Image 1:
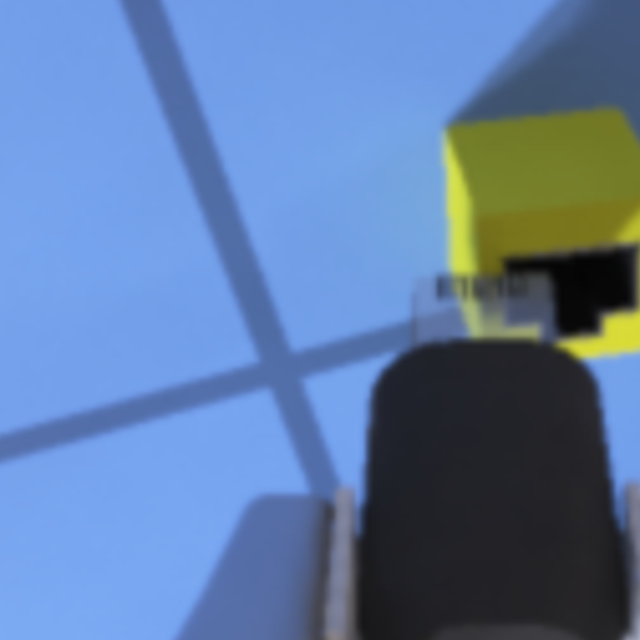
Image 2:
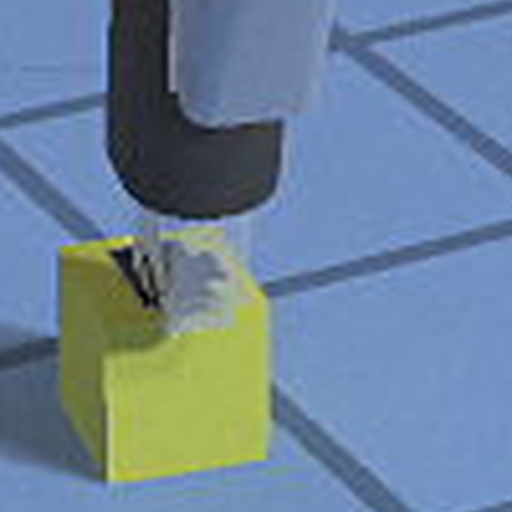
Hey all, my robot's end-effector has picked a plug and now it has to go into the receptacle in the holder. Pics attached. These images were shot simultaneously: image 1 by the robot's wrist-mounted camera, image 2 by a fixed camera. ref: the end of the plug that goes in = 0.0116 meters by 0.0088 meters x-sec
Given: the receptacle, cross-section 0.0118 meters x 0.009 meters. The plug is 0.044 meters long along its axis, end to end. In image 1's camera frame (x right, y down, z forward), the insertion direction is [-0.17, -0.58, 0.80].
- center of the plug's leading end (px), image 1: [481, 305]
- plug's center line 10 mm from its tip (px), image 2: [188, 209]
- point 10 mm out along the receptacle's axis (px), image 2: [160, 181]
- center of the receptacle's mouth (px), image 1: [572, 285]
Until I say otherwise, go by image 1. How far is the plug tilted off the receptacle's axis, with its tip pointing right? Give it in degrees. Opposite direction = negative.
9
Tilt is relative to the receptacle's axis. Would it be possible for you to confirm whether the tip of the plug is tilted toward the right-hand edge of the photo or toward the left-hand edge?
It is tilted toward the right-hand edge.
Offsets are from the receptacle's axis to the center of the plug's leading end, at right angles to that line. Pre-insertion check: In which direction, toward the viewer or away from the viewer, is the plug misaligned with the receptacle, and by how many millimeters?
Toward the viewer, 3 mm
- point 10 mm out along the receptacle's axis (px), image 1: [599, 347]
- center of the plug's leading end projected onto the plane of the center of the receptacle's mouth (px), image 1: [477, 292]
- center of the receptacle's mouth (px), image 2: [161, 274]
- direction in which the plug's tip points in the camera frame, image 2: [-0.07, 0.73, 0.68]
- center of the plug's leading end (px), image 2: [183, 296]
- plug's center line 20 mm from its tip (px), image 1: [486, 449]
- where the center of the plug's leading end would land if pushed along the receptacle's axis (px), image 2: [183, 315]
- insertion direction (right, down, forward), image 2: [-0.02, 0.83, 0.56]
